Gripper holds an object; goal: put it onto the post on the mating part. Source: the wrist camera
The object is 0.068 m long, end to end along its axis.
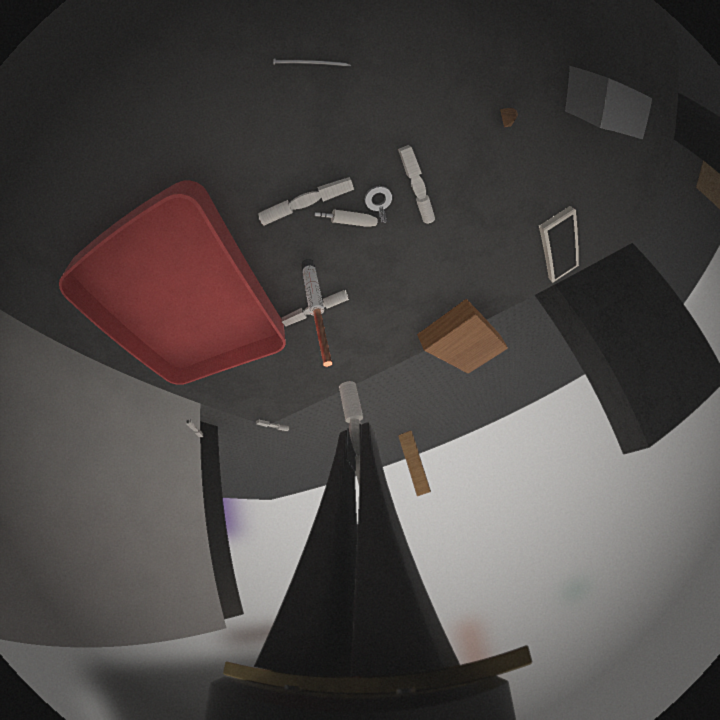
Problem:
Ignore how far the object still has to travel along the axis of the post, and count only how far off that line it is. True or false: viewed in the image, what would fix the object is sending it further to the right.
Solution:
False

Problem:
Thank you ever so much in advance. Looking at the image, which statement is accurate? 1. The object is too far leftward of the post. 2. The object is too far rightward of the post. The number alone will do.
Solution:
2

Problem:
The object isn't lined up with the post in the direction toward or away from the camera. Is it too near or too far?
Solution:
Too far
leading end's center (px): (347, 385)
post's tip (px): (327, 363)
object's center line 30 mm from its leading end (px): (356, 430)
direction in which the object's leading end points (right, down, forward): [-0.20, -0.81, 0.56]
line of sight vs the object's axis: 60.5°
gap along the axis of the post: 15.8 mm
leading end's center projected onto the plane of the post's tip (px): (342, 363)
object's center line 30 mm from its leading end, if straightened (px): (358, 431)
